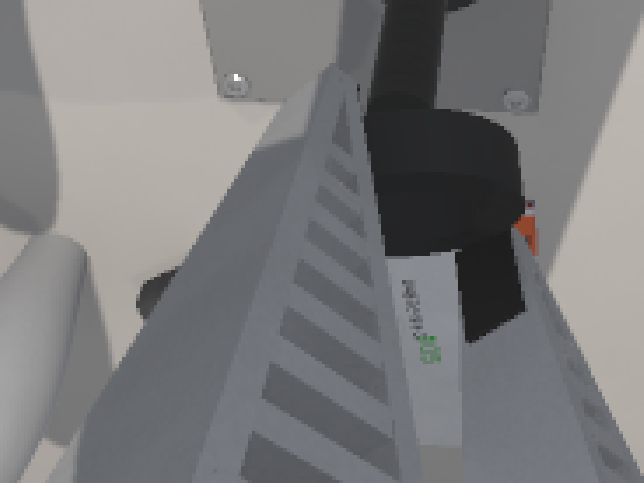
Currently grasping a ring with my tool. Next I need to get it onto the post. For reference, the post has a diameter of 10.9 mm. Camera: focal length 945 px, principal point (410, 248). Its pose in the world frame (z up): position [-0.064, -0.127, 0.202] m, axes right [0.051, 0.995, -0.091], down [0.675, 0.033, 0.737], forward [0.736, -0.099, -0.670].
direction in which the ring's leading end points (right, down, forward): [-0.07, -0.94, 0.33]
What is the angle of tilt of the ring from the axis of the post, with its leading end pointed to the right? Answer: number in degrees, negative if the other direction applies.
-11
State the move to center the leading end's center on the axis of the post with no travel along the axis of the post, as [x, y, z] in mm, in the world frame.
[-0.4, -2.0, 0.0]
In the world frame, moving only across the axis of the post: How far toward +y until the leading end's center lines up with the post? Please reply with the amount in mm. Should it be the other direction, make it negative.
-2.0
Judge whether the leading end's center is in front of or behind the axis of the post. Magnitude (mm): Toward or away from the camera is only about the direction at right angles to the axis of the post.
0.0 mm
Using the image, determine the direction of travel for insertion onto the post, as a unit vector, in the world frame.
[0.00, 0.00, -1.00]
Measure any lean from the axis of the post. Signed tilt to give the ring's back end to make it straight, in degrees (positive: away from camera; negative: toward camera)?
-22°
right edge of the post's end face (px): (433, 124)
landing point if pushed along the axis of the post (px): (412, 121)
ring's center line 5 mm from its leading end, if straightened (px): (403, 182)
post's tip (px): (399, 119)
